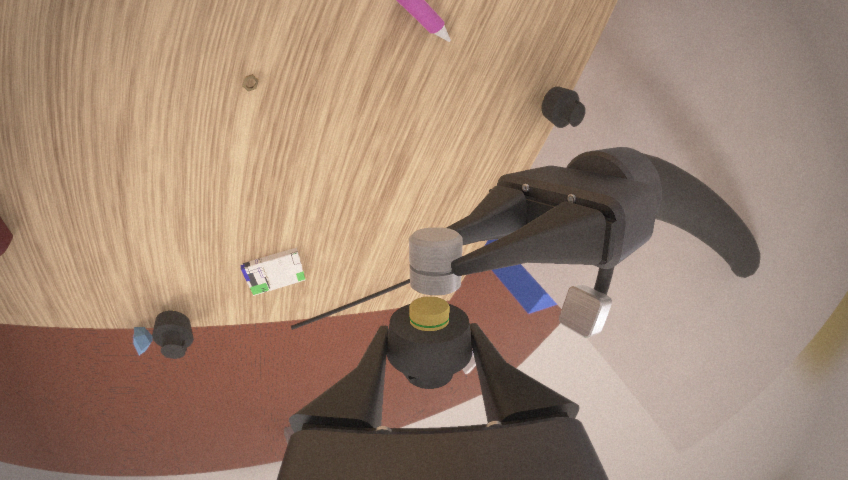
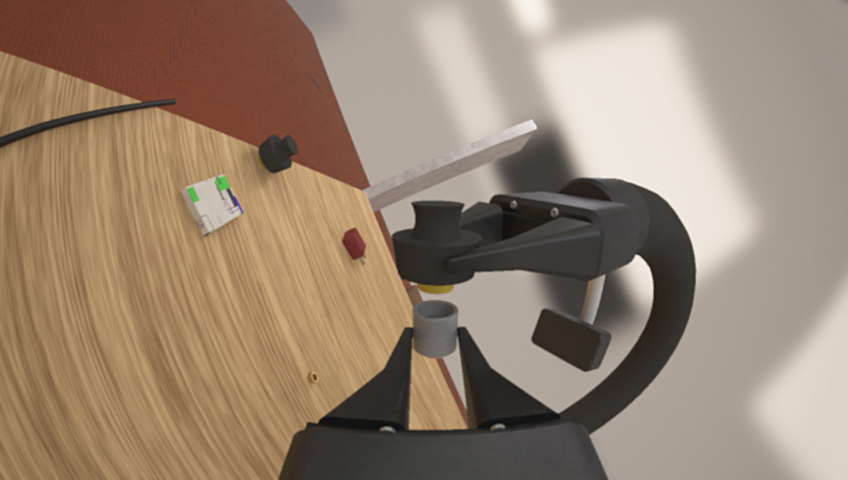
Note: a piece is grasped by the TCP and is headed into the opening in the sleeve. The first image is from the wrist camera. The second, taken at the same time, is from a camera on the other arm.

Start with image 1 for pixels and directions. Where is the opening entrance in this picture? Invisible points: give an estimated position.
(435, 283)
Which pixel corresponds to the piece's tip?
(429, 305)
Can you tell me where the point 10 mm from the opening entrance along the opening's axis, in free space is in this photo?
(435, 302)
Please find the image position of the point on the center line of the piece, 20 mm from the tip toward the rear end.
(429, 339)
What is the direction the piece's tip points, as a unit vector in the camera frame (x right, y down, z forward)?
[-0.01, -0.95, -0.31]
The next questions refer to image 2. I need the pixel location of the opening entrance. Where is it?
(435, 309)
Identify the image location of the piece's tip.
(435, 287)
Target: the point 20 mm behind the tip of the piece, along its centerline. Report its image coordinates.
(436, 249)
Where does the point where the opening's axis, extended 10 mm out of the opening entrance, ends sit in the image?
(435, 290)
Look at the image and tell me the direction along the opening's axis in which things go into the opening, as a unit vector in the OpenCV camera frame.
[0.00, 0.97, 0.23]
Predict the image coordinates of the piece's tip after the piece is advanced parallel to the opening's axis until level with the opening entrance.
(435, 306)
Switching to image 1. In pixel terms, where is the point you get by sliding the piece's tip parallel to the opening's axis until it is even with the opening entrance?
(429, 285)
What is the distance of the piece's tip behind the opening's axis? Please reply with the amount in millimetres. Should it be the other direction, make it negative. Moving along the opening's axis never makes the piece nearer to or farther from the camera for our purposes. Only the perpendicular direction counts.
-1.7
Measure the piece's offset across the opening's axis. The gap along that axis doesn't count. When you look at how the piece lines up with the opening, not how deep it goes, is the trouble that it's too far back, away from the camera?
No
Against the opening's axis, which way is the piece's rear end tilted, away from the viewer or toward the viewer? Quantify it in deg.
Toward, 1°
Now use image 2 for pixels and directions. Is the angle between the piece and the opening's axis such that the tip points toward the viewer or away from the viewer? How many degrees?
Toward, 1°
